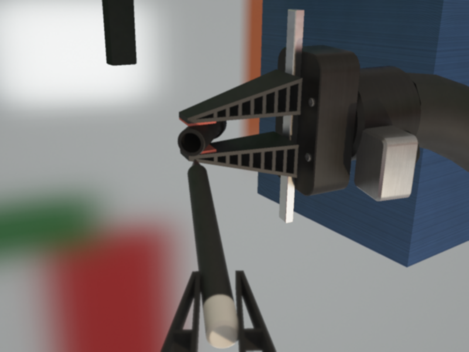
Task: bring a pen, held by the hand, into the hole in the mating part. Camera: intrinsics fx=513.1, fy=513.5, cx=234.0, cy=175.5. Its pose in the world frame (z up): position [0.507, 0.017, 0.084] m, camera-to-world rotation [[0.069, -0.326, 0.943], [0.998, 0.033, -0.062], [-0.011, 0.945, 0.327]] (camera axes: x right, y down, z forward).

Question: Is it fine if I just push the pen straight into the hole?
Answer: Not yet. Tilt the pen's back end 21° left, pivoting on its leading end. Move the pen 2.7 mm left and 9.0 mm up in the image. Then guide it straight in.

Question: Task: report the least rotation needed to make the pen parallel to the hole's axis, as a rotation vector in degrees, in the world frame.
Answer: [1, -1, 21]

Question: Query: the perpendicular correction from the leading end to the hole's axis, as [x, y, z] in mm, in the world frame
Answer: [0.0, -2.7, -9.0]

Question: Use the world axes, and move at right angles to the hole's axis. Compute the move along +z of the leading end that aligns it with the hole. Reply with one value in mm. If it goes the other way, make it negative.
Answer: -9.0

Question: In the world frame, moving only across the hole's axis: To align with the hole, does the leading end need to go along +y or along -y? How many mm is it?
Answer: -y, 2.7 mm

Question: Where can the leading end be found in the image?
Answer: [195, 159]

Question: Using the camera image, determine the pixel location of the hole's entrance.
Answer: [190, 142]

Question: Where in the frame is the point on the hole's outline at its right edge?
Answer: [201, 143]

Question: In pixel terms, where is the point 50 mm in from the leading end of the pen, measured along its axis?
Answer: [201, 198]

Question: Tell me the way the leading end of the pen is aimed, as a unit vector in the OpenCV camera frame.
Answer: [-0.13, -0.39, 0.91]

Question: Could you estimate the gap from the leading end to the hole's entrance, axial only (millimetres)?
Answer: 1.8 mm

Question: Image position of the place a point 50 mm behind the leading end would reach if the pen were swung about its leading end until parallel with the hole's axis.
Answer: [162, 195]

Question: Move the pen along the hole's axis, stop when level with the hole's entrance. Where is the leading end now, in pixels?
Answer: [196, 158]
